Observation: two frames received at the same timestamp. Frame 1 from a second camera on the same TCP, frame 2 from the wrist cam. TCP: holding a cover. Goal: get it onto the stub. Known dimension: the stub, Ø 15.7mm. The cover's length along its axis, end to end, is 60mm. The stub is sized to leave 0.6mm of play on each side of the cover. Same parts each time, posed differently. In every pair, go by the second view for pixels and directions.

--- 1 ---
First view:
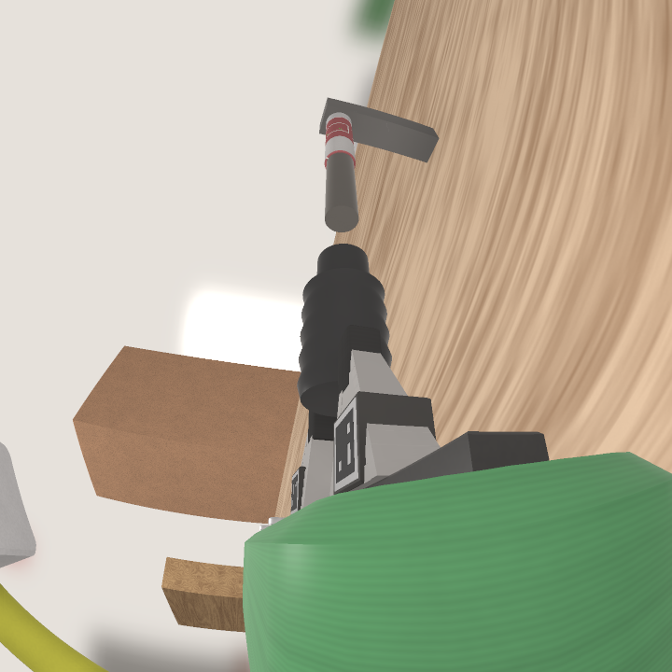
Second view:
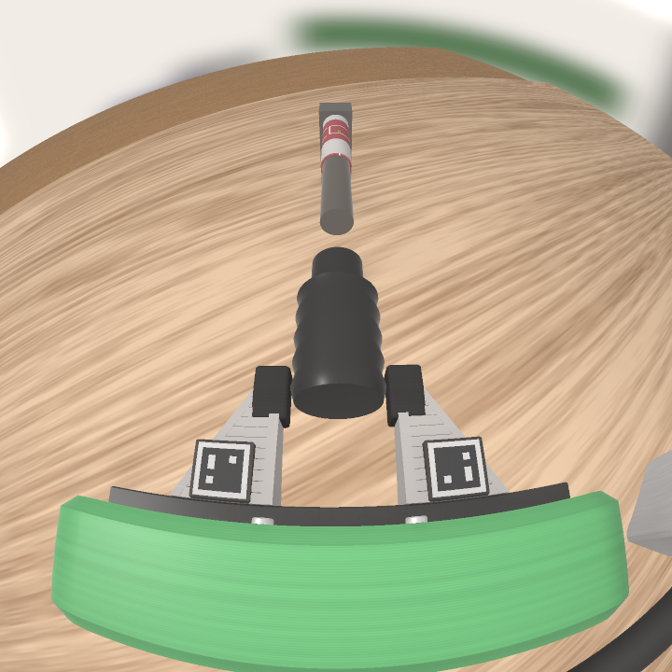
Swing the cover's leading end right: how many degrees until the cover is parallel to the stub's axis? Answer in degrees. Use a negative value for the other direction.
0

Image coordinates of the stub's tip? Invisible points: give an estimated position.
(336, 222)

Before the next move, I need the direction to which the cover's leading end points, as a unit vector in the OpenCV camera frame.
[0.00, -0.83, 0.56]

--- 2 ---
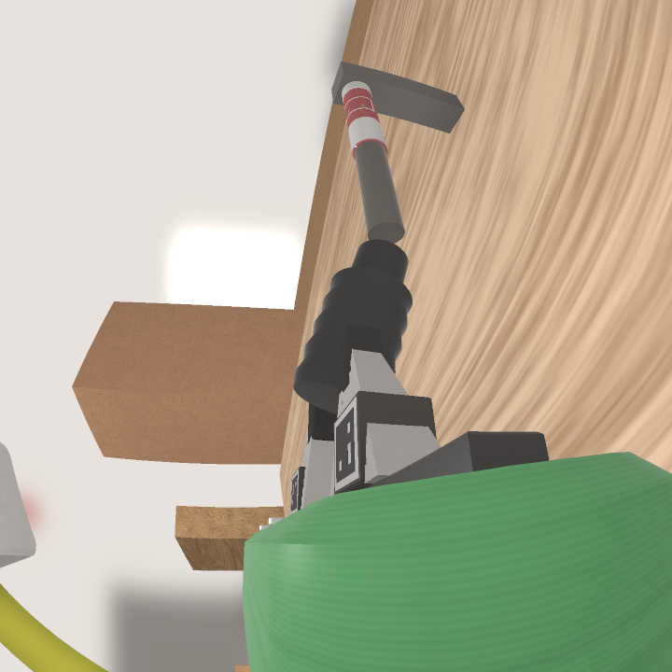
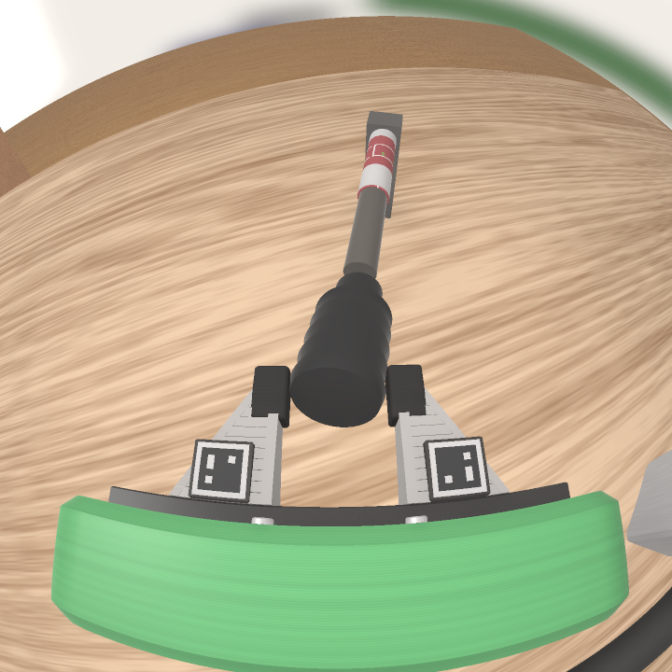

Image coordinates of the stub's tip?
(359, 273)

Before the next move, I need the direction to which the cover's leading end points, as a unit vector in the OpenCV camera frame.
[0.17, -0.64, 0.75]

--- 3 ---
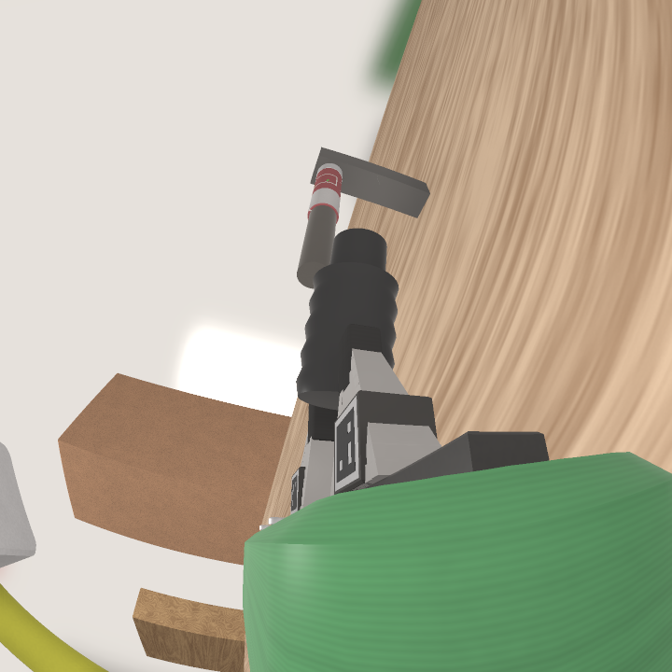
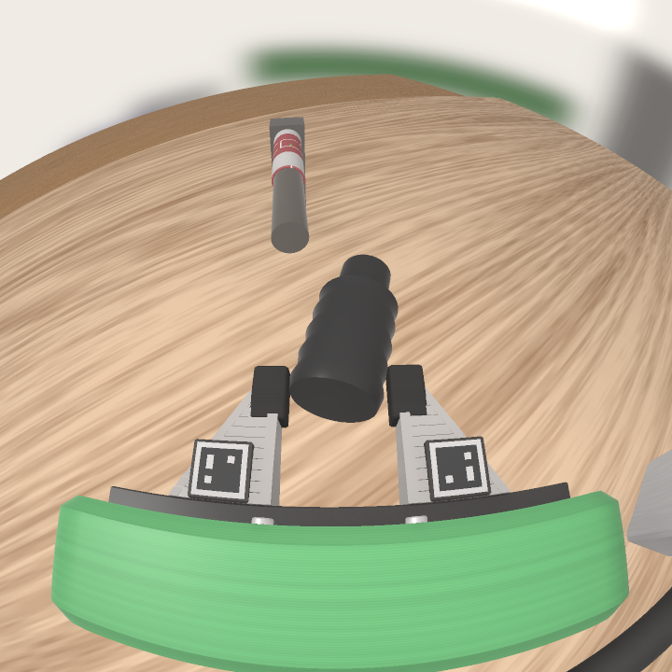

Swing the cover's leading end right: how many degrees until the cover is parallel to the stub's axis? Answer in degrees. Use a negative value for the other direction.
-20

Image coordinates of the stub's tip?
(290, 238)

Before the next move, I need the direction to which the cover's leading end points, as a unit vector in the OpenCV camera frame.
[0.22, -0.77, 0.60]

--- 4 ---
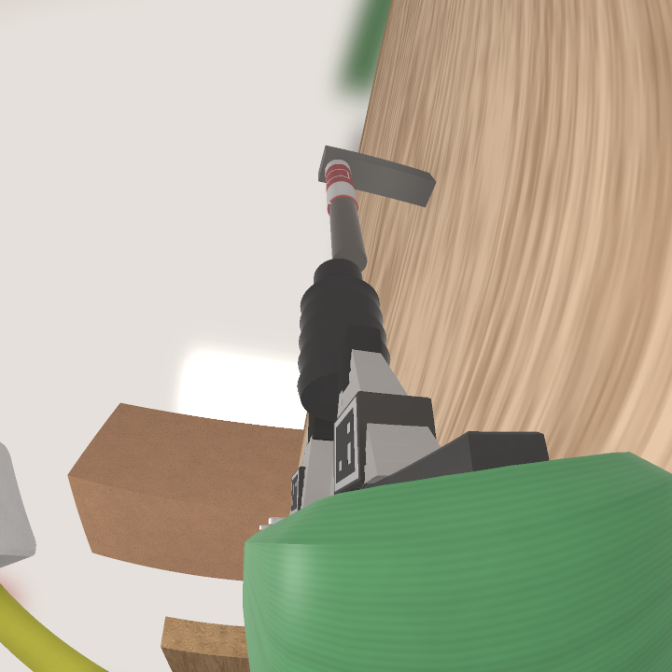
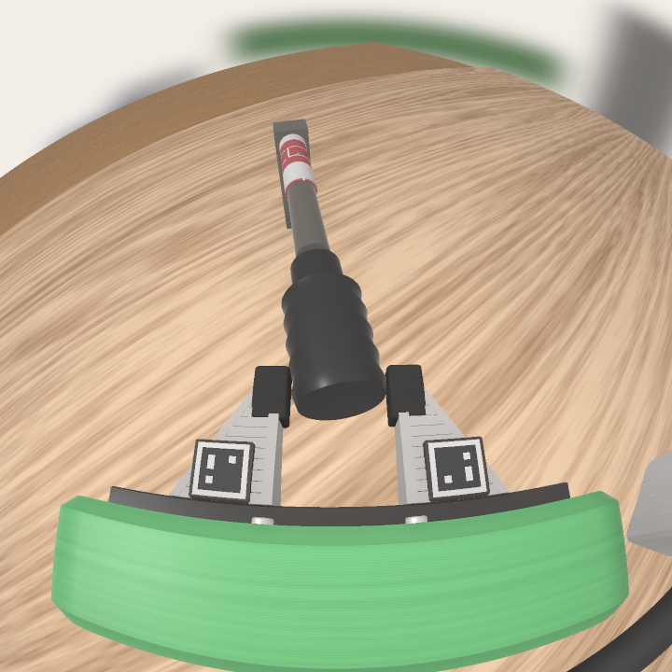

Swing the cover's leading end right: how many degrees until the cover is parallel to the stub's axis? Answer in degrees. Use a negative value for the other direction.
0

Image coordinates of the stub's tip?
(313, 256)

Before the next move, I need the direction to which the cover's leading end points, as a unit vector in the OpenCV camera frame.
[-0.17, -0.81, 0.56]

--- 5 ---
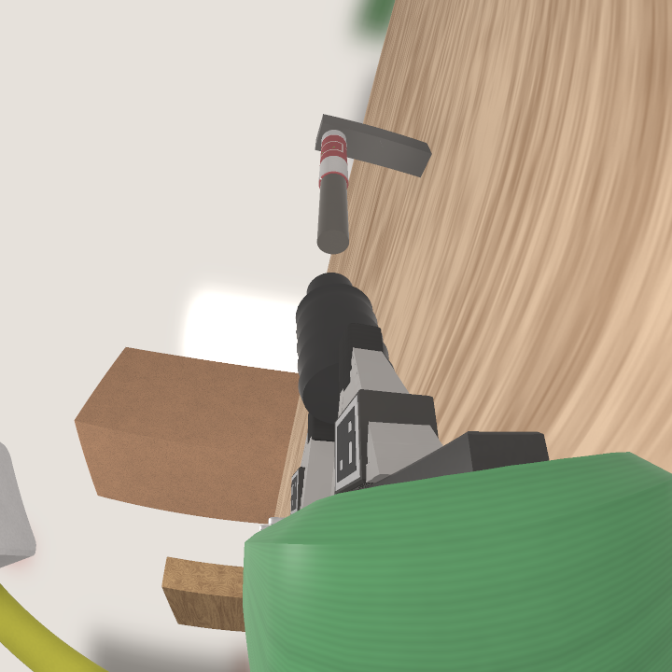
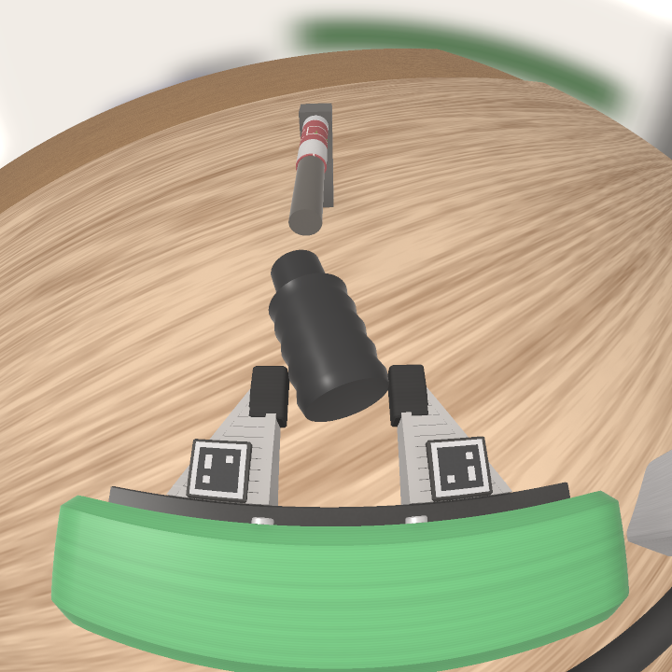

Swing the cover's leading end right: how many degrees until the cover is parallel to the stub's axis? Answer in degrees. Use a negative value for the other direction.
+19

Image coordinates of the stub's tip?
(305, 222)

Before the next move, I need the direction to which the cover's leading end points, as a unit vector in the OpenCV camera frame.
[-0.33, -0.79, 0.52]
